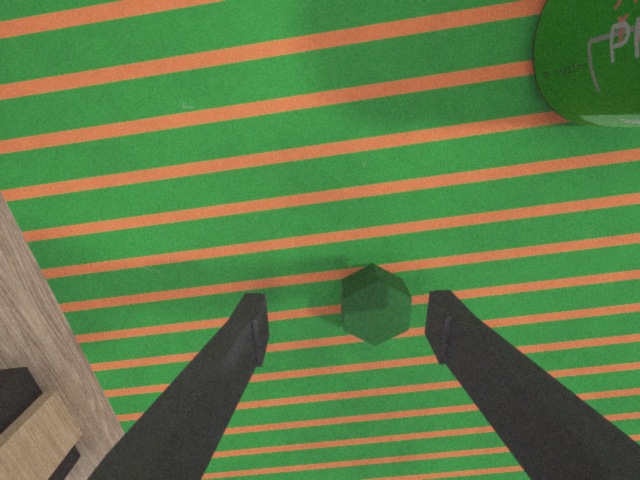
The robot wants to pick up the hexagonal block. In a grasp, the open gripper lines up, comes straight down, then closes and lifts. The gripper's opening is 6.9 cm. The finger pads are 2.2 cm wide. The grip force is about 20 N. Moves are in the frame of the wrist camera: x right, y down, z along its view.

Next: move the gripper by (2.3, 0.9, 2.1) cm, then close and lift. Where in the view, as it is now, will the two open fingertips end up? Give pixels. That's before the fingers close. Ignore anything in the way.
(320, 322) and (457, 320)

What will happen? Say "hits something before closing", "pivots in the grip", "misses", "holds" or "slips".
misses

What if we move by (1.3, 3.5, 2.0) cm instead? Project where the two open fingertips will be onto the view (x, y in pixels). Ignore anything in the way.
(300, 374) and (438, 372)

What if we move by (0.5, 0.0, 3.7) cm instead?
(287, 298) and (411, 296)

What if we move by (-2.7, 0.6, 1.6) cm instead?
(217, 319) and (359, 317)

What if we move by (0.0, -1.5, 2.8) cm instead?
(276, 272) and (407, 270)

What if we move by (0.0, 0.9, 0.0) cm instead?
(267, 336) and (426, 334)

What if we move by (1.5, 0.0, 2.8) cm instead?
(305, 301) and (436, 299)

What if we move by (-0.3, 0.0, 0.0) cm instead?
(260, 314) and (419, 312)

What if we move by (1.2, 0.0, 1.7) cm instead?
(298, 306) and (439, 304)
